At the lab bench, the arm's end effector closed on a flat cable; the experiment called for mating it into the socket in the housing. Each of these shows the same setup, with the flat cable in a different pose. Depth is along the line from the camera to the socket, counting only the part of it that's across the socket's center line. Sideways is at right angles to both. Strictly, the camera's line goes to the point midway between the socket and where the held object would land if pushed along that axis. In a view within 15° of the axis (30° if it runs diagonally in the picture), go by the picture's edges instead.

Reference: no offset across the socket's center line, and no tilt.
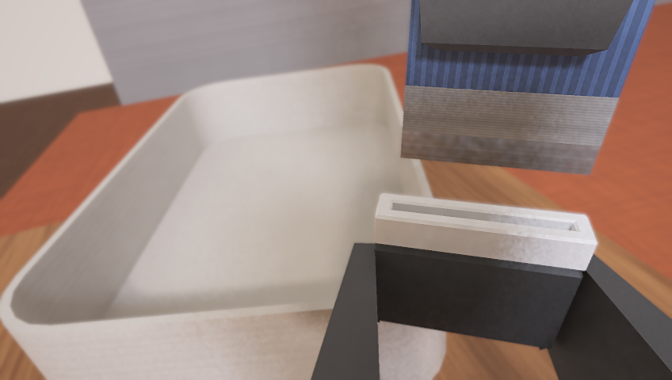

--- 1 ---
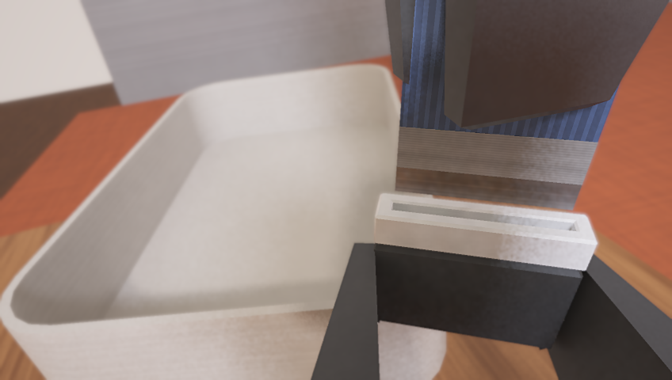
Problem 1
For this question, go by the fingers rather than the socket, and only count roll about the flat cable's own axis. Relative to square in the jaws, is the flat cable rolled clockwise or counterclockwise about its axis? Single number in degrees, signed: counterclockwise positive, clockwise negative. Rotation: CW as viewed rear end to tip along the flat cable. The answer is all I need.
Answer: -31
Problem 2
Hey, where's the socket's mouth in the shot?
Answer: x=480, y=214
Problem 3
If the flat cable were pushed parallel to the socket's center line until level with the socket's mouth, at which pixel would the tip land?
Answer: x=476, y=214
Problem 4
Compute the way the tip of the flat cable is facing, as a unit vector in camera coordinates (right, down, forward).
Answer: [0.02, 0.81, 0.59]

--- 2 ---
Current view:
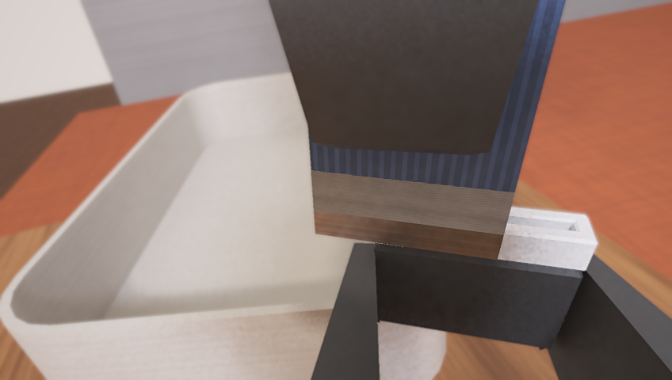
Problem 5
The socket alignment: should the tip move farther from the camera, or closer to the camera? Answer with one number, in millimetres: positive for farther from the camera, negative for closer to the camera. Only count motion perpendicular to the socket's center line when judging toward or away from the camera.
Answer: +9.1
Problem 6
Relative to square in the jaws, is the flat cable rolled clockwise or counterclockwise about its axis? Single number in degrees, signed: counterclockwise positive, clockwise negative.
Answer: 0
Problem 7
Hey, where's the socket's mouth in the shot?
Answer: x=480, y=214
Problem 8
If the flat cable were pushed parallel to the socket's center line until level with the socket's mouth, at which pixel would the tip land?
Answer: x=402, y=245
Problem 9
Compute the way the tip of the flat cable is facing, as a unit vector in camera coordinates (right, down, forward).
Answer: [0.03, 0.81, 0.59]
